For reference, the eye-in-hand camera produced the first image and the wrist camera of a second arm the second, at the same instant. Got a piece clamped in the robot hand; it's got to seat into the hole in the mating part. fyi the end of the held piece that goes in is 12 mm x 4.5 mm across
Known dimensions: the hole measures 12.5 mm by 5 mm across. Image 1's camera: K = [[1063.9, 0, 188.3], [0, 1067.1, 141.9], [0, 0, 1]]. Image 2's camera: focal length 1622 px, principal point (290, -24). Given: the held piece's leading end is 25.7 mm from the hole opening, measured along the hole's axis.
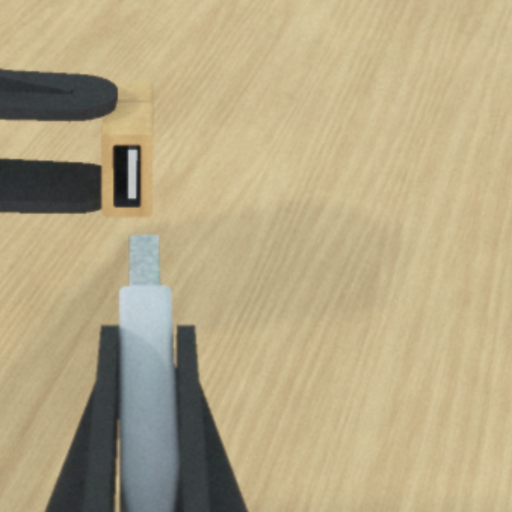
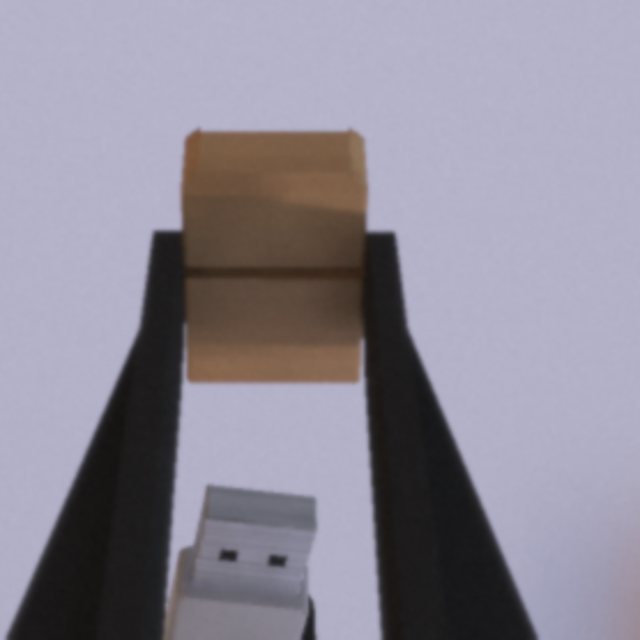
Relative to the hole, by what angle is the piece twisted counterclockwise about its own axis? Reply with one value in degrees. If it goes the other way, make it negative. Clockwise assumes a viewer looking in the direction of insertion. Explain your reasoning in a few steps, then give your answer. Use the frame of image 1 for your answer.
Across its leading end, its midline runs from (129, 263) to (158, 263)
Matched to the hole, that would run from (129, 263) to (158, 263)
So it's rolled about 0°
Answer: 0

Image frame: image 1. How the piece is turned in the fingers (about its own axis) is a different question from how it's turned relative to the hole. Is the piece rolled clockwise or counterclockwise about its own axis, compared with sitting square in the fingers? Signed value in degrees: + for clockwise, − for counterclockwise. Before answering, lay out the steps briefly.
Across its leading end, its midline runs from (129, 263) to (158, 263)
Square in the fingers, that would run from (129, 263) to (158, 263)
So it's rolled about 0°
Answer: 0

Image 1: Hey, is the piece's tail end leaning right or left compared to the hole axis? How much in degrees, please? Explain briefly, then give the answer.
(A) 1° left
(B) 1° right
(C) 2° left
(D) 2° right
Leading end at (143, 263)
30 mm back along its center line: (147, 419)
If it were straight, that would be at (141, 392)
The difference has a component of 6.8 px right
At about 7.68 px/mm, that's 6.8 / 7.68 = 0.9 mm
Its tail end leans asin(0.9 / 30) = 2° that way, so its leading end points left
Answer: D

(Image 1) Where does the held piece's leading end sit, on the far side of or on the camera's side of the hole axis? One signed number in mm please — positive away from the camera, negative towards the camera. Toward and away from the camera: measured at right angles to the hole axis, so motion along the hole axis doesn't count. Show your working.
Image 1: leading end at (143, 263), hole at (127, 176)
Image 2: leading end at (261, 506), hole at (273, 349)
Let g be the gap along the axis, d the offset away from image 1's camera, and s the offset to the right in image 1
s ≈ 3.1 mm
In image 1 it looks 13.2 mm out along the axis: 0.48 g + 0.88 d - 0.02 s = 13.2
In image 2 it looks 16.2 mm out along the axis: 0.72 g + 0.02 d - 0.7 s = 16.2
Solving: g = 25.5 mm, d = 1.2 mm
Answer: 1.2

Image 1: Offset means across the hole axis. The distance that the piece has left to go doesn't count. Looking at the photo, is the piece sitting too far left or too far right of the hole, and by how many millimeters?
Too far right, 3.1 mm

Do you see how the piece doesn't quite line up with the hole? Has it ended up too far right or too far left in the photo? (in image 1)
It's ended up too far right.

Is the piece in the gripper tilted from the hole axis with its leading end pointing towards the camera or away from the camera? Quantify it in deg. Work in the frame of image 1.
9° towards

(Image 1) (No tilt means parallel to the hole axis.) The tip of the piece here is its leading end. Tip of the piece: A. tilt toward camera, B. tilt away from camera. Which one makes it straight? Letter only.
B

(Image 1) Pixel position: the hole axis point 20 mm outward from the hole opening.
(124, 237)

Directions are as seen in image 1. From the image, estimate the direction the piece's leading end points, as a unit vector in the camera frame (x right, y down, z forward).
[-0.05, -0.59, 0.80]

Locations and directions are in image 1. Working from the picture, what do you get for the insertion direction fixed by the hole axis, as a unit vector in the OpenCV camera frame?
[-0.03, -0.45, 0.89]

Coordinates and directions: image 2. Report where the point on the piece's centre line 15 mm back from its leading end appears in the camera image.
(239, 594)

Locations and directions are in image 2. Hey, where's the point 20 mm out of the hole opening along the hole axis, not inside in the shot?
(273, 492)

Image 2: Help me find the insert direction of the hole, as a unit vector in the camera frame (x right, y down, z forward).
[0.01, -0.85, -0.52]

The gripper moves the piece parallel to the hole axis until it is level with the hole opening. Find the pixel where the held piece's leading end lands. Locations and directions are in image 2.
(261, 327)

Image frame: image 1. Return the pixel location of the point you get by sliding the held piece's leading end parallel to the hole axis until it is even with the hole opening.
(144, 182)

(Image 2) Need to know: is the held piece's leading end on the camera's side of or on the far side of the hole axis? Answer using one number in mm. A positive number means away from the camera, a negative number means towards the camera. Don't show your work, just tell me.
3.1

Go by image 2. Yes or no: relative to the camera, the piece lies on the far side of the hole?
Yes

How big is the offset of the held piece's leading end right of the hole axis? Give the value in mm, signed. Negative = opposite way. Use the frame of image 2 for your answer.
-1.2

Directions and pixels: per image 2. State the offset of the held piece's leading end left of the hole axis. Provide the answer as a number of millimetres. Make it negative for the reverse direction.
1.2

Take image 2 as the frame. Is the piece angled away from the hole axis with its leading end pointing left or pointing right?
Right
